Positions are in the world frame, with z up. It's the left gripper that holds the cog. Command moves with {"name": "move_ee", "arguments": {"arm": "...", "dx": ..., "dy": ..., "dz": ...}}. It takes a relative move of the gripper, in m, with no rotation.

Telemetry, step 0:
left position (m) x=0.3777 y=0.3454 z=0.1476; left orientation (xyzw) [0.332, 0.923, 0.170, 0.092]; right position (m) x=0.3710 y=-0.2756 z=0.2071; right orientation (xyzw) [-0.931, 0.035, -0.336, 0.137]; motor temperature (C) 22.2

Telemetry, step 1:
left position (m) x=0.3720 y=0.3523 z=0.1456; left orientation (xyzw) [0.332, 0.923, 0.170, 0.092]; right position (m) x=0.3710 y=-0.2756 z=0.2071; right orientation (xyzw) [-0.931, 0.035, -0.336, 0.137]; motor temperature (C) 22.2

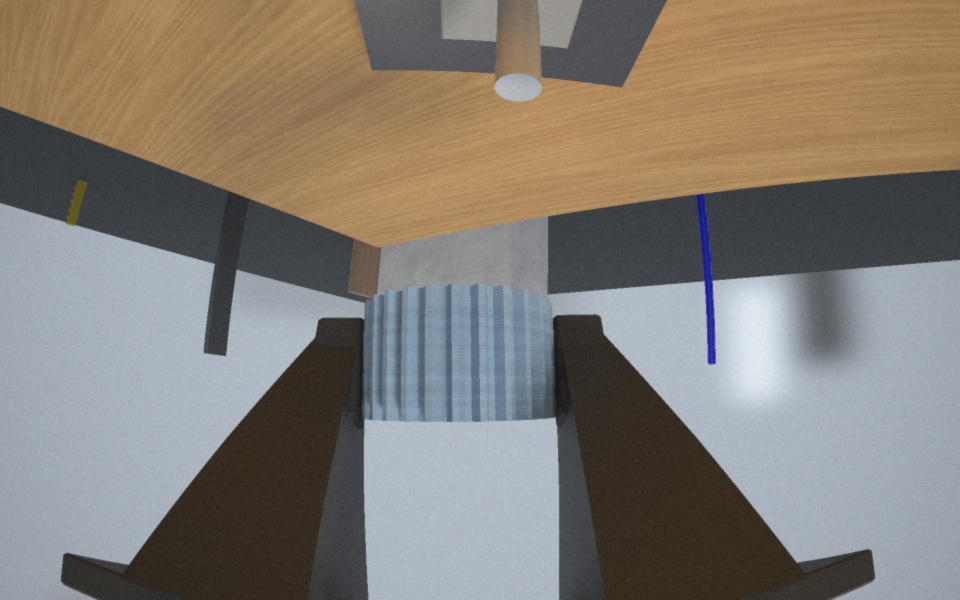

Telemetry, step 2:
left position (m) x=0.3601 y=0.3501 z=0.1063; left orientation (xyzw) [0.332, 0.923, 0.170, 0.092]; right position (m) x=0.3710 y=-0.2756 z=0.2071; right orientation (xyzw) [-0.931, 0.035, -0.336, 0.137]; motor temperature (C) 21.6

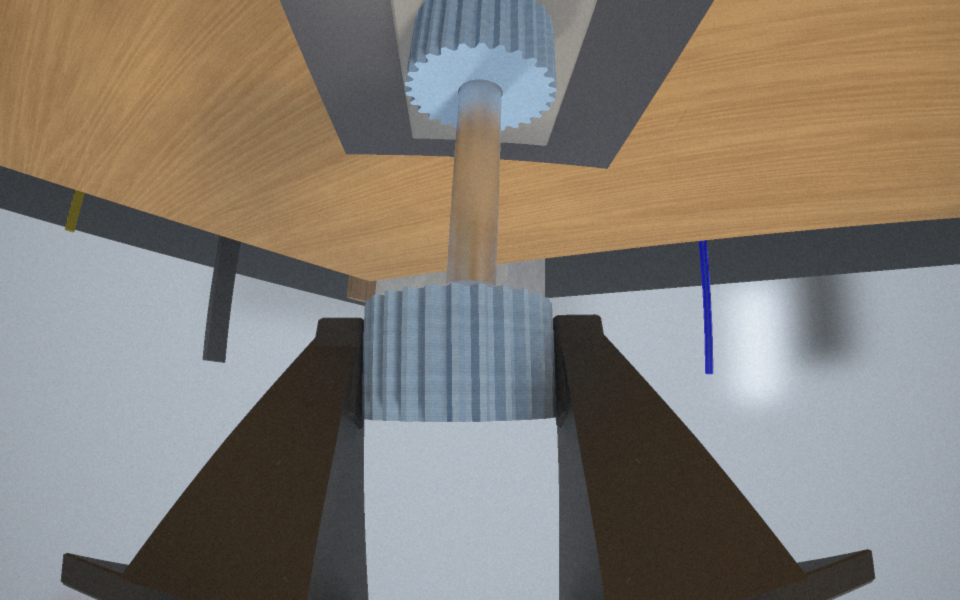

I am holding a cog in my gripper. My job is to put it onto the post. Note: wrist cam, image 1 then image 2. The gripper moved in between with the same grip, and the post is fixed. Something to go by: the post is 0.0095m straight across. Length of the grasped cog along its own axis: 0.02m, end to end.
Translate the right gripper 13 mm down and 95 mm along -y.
{"name": "move_ee", "arguments": {"arm": "right", "dx": 0.0000, "dy": -0.0950, "dz": -0.0130}}
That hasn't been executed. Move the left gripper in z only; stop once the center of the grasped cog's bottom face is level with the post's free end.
{"name": "move_ee", "arguments": {"arm": "left", "dx": 0.0000, "dy": 0.0000, "dz": -0.0047}}
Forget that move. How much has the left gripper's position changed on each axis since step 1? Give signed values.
x=-0.0119 y=-0.0022 z=-0.0393
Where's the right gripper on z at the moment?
0.2071 m
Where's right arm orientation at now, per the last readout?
[-0.931, 0.035, -0.336, 0.137]
